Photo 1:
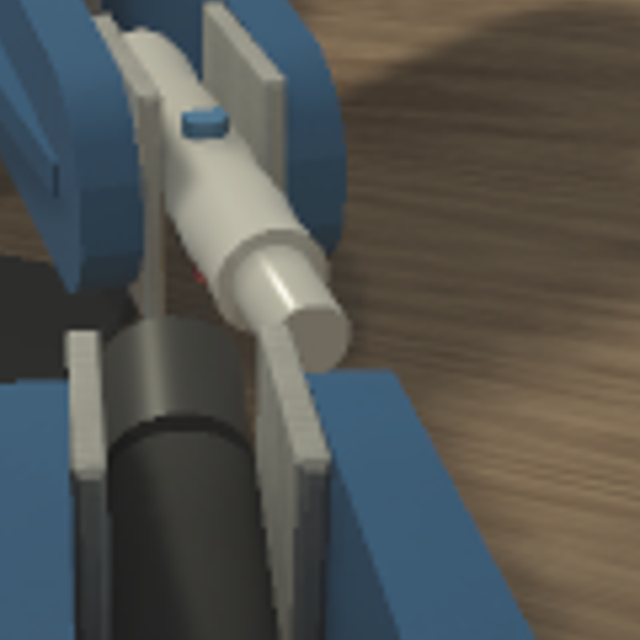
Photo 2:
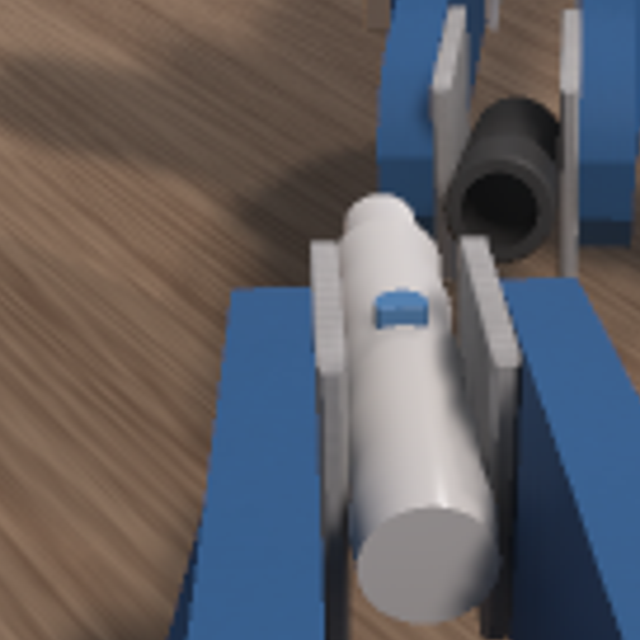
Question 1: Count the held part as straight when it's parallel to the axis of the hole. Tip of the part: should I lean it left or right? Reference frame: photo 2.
Right.
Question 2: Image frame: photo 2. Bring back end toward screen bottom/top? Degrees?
Toward screen top, 8.3°
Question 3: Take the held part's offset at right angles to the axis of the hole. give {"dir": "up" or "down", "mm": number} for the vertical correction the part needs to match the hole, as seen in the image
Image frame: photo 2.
{"dir": "up", "mm": 1.0}
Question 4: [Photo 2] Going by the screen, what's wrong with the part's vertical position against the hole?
It's low
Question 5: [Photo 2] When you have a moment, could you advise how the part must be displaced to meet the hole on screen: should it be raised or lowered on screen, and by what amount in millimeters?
Raised, 1.0 mm
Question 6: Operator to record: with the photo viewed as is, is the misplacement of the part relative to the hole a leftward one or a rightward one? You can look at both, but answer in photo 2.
Leftward
